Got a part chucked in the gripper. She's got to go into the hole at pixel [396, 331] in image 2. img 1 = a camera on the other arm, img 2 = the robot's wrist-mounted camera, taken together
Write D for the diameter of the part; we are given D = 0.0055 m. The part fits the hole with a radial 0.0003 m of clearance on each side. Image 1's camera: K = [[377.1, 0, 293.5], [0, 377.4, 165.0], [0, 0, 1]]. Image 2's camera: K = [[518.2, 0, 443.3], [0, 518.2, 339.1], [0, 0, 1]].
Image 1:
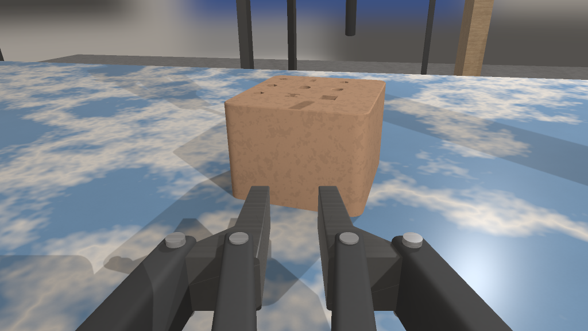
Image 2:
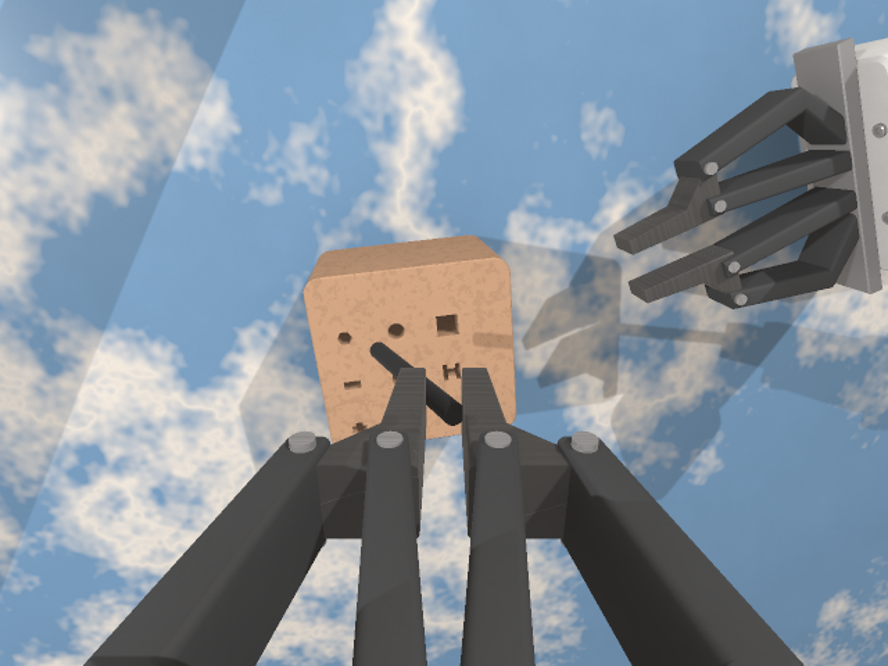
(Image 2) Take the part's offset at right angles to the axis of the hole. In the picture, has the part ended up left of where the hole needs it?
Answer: Yes
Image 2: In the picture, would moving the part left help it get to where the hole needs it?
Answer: No
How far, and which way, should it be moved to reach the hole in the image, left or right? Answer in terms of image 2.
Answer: 6.8 mm right
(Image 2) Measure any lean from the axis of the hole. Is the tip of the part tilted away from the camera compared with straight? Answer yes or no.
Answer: yes
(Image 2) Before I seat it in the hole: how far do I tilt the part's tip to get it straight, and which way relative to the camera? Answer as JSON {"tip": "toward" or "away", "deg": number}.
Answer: {"tip": "toward", "deg": 4}
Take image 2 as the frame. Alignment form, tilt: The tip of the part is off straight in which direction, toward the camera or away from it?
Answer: The tip is off straight by 4° away from the camera.
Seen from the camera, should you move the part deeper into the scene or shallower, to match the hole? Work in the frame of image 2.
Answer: Deeper
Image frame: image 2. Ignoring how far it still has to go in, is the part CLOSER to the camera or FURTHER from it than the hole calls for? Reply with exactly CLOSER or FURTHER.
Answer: CLOSER
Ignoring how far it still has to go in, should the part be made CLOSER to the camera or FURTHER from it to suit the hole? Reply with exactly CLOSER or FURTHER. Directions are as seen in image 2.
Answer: FURTHER
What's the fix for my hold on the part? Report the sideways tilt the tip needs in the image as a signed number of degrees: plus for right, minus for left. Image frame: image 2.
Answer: 18°
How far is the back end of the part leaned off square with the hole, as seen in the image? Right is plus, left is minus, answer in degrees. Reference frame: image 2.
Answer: 18°
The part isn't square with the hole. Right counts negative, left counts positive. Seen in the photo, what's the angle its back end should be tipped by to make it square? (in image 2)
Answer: 18°
